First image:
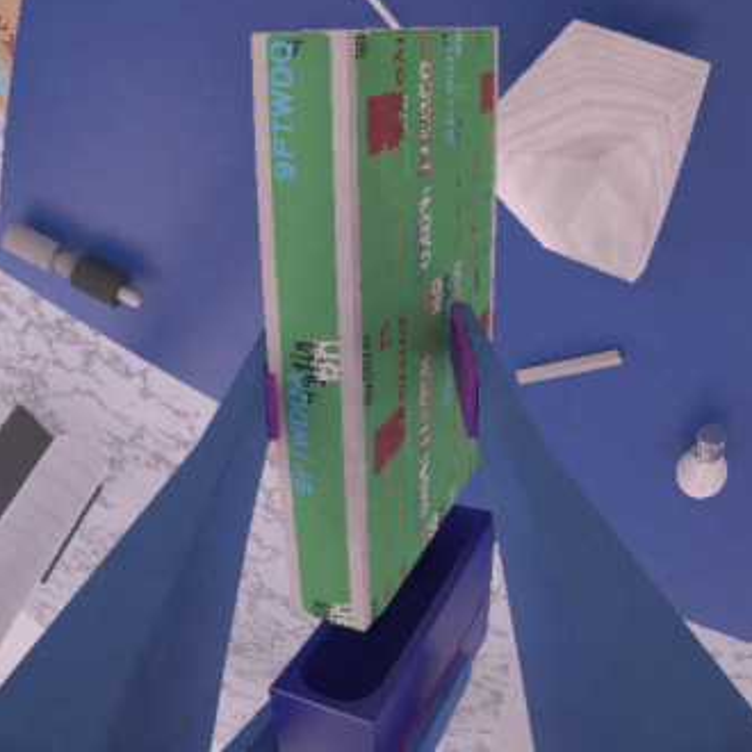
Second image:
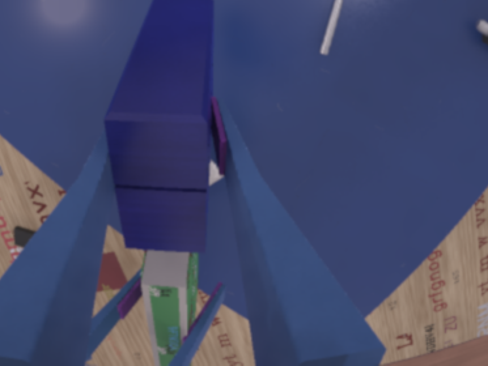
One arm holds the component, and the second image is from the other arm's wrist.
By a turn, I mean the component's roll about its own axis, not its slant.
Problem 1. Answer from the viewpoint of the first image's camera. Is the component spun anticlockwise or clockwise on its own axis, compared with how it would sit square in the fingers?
clockwise
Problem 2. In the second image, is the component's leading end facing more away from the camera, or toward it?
toward
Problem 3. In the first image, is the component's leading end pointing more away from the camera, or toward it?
away
